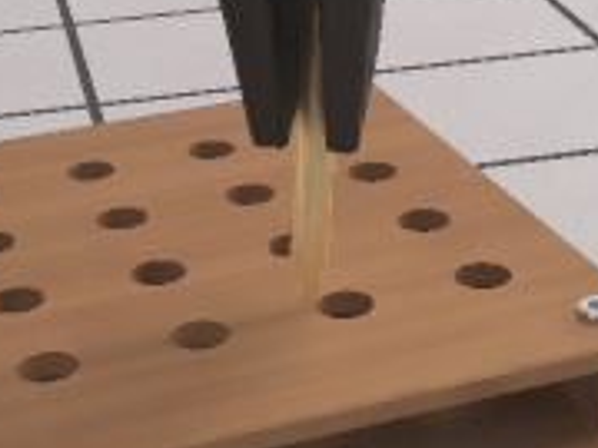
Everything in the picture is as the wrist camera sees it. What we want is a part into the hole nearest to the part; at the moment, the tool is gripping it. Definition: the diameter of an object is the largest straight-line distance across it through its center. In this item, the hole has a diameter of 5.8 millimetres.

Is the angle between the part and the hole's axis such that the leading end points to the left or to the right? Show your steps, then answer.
Leading end at [307, 310]
20 mm back along its center line: [316, 101]
If it were straight, that would be at [297, 109]
The difference has a component of 19.7 px to the right
At about 11.15 px/mm, that's 19.7 / 11.15 = 1.8 mm
Its top leans asin(1.8 / 20) = 5° that way, so its leading end points to the left
Answer: Left
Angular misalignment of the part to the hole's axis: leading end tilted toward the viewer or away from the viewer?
Toward
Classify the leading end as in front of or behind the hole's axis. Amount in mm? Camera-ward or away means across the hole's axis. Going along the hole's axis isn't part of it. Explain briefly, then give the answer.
Leading end at [307, 310], hole at [344, 304]
Gap along the axis ≈ 0.2 mm
Pushed straight in, it lands at [307, 311]
Its miss has a component of 5.6 px toward the viewer
Scale that way ≈ 4.79 px/mm
Offset = 5.6 / 4.79 = 1.2 mm
Answer: In front, 1.2 mm
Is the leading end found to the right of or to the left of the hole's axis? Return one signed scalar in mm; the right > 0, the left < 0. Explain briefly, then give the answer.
Leading end at [307, 310], hole at [344, 304]
Gap along the axis ≈ 0.2 mm
Pushed straight in, it lands at [307, 311]
Its miss has a component of 37.6 px to the left
Scale that way ≈ 10.39 px/mm
Offset = 37.6 / 10.39 = 3.6 mm
Answer: -3.6
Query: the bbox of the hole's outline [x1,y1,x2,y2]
[315, 290, 374, 318]
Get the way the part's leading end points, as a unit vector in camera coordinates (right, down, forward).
[-0.05, 0.89, 0.44]
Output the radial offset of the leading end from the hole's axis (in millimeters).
3.8 mm
